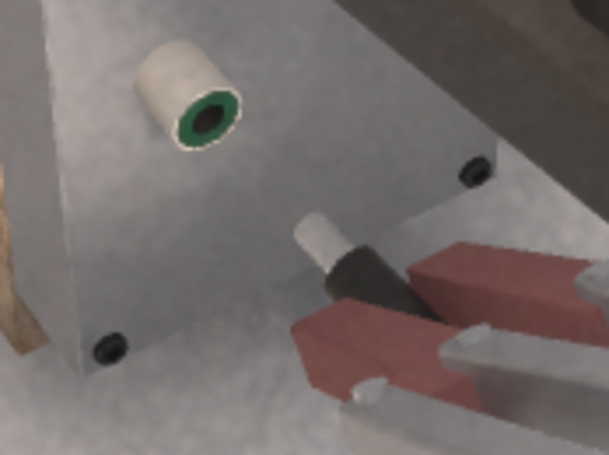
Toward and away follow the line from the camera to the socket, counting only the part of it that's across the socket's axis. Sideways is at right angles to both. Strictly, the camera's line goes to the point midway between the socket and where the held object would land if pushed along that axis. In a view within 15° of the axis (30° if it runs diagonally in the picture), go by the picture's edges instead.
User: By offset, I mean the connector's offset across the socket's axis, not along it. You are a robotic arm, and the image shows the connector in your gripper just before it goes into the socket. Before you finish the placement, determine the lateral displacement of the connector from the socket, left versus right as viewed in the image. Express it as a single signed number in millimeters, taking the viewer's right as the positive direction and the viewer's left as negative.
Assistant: +1 mm

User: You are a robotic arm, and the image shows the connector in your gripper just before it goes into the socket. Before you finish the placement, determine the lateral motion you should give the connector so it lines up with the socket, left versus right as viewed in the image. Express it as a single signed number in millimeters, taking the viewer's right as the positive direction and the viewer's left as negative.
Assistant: -1 mm

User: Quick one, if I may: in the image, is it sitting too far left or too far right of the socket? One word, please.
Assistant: right

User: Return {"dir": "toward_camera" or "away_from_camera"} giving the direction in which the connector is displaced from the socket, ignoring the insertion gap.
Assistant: {"dir": "toward_camera"}

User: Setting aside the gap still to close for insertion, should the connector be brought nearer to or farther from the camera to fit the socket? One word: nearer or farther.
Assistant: farther

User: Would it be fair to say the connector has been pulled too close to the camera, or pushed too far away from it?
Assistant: pulled

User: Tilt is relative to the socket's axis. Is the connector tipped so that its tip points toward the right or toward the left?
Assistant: Its tip points toward the left.
